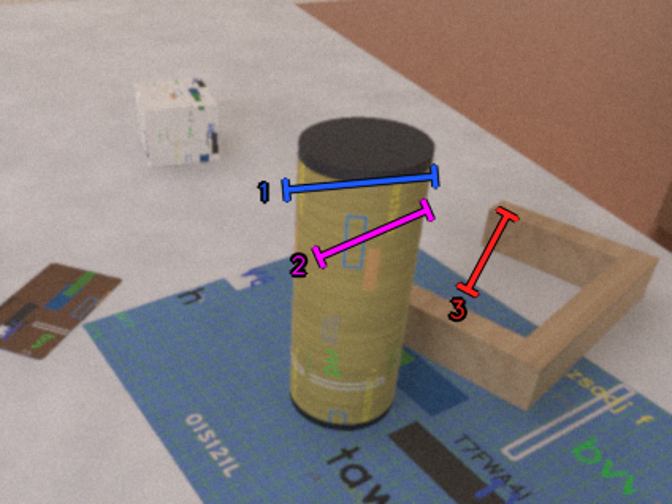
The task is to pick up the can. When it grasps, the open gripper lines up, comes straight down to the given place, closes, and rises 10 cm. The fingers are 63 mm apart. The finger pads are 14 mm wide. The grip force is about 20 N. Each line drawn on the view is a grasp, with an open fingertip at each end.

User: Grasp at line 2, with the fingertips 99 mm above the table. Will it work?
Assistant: Yes
